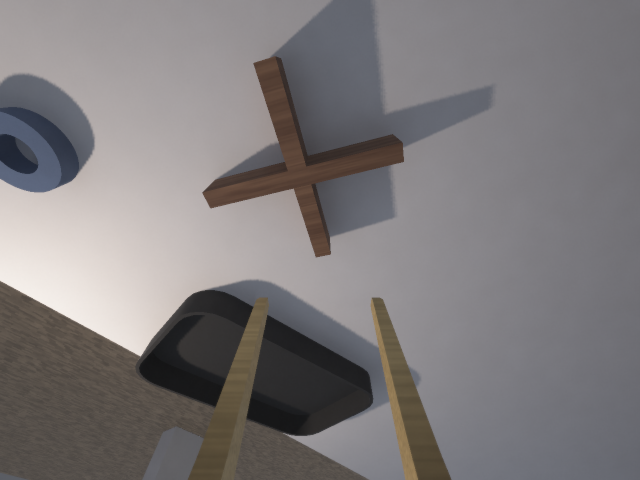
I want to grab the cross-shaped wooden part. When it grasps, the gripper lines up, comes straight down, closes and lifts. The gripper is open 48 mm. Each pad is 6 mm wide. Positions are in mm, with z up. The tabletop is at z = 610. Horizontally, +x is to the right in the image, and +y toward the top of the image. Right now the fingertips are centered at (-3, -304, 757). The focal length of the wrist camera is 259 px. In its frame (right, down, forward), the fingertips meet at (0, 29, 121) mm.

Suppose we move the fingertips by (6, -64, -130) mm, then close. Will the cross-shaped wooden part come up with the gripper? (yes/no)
no

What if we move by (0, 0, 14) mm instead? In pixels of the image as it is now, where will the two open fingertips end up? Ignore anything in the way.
(262, 325) and (376, 325)
